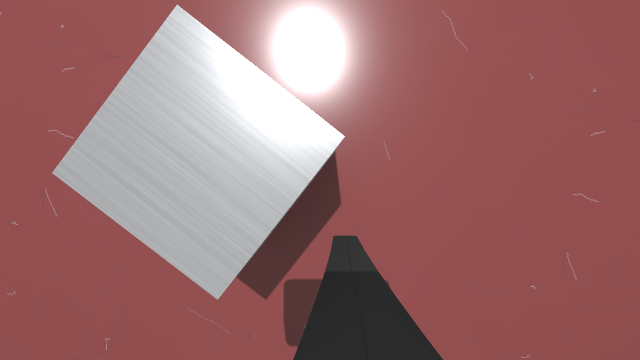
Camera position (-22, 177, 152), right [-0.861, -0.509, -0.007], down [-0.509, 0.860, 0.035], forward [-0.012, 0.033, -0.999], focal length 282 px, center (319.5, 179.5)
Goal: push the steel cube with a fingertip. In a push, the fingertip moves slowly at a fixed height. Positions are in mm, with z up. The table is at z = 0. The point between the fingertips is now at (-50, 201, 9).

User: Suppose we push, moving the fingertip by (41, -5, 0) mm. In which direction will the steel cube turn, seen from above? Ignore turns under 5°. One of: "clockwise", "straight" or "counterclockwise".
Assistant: straight

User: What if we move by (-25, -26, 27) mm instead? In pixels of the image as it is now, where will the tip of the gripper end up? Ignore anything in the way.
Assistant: (434, 231)
